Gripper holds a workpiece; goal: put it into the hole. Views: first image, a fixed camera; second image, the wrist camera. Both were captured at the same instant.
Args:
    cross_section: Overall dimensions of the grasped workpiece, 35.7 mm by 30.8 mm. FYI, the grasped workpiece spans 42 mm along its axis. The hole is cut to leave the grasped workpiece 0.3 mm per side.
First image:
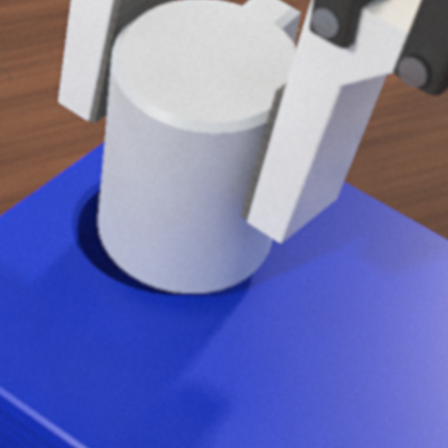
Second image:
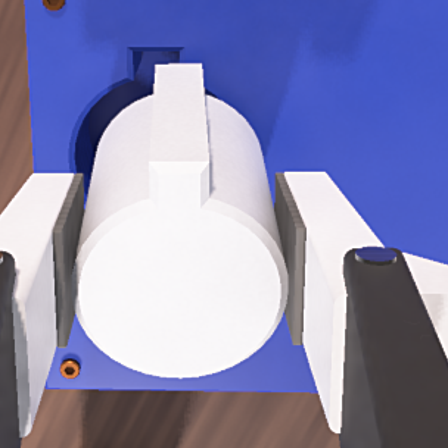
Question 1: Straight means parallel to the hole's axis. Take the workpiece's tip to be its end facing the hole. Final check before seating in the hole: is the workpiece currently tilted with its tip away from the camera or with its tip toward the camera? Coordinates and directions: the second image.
It is tilted with its tip 6.6° toward the camera.
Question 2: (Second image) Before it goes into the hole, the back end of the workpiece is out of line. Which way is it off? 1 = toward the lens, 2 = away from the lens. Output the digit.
2
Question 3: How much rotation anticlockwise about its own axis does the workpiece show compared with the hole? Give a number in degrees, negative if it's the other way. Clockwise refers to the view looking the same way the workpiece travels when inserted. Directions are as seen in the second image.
0.0
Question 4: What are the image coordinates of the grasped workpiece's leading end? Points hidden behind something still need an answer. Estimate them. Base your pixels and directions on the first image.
(184, 229)
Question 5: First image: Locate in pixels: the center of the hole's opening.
(163, 229)
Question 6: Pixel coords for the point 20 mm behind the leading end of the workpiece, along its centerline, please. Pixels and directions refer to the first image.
(195, 151)
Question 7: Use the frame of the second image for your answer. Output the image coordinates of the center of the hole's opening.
(156, 160)
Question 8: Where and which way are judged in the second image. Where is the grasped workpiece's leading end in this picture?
(179, 166)
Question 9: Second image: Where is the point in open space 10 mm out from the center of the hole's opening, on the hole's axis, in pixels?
(153, 177)
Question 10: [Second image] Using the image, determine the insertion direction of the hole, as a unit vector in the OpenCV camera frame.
[0.02, -0.29, 0.96]
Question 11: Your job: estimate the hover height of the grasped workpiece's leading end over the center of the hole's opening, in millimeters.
3.1 mm
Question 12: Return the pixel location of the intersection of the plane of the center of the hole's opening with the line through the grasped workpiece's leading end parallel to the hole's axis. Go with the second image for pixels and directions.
(179, 161)
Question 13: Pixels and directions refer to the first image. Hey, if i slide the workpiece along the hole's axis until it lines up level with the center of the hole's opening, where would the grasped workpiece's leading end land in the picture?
(182, 242)
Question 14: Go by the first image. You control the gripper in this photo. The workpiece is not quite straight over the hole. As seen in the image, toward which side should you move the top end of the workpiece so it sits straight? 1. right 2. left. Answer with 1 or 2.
1
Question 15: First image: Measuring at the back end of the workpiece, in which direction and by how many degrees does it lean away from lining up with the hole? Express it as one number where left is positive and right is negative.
+1.6°
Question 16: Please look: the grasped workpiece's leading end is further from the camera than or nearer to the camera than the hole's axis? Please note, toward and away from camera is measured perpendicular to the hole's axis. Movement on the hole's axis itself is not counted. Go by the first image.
nearer
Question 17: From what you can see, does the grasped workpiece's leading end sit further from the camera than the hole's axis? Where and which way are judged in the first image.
no
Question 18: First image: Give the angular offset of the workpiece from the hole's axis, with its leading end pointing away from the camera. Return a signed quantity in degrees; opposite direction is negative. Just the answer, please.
7.2
